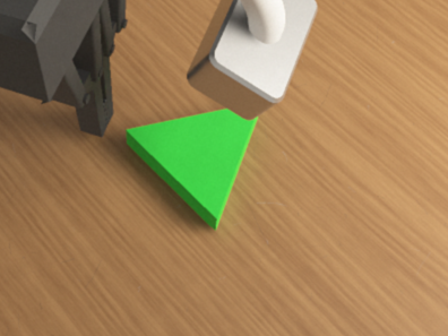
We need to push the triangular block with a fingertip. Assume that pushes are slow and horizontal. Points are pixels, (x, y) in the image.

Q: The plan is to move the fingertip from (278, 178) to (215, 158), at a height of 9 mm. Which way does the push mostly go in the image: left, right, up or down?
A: left

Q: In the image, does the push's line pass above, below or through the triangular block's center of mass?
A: Through it

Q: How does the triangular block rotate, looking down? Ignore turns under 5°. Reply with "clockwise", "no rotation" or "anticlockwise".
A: no rotation
